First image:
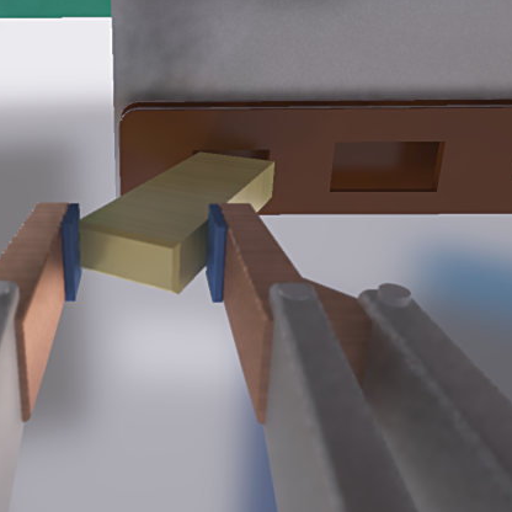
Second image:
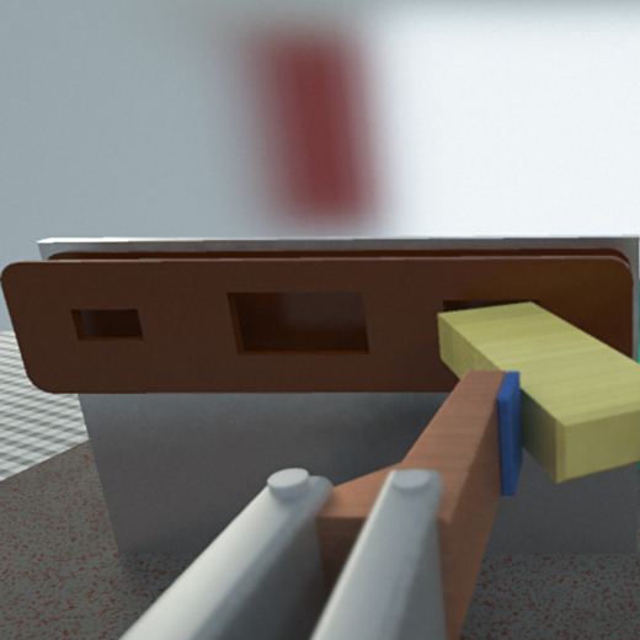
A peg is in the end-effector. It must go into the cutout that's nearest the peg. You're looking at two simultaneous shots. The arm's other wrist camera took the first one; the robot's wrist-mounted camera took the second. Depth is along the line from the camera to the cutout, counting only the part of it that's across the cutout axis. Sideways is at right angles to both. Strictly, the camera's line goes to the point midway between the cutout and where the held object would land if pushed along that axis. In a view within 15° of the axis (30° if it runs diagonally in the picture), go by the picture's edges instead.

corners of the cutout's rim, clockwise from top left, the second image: (442, 300), (540, 299), (542, 345), (446, 345)
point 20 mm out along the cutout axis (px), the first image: (239, 185)
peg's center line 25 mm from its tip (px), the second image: (518, 354)
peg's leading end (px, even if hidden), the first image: (236, 173)
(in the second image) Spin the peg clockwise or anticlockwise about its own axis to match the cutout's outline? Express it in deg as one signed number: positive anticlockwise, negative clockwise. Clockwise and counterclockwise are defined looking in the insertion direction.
1
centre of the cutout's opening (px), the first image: (230, 168)
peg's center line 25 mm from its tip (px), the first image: (209, 192)
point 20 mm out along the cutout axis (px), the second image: (480, 344)
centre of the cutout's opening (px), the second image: (492, 322)
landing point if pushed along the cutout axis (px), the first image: (233, 168)
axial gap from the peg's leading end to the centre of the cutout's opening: 6.0 mm
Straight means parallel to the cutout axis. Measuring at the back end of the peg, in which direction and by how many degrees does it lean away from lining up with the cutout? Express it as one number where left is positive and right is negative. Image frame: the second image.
-24°
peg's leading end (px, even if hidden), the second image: (485, 328)
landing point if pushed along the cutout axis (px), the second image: (489, 322)
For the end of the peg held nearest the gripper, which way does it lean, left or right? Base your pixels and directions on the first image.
left
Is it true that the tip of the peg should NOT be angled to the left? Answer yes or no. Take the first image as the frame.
no
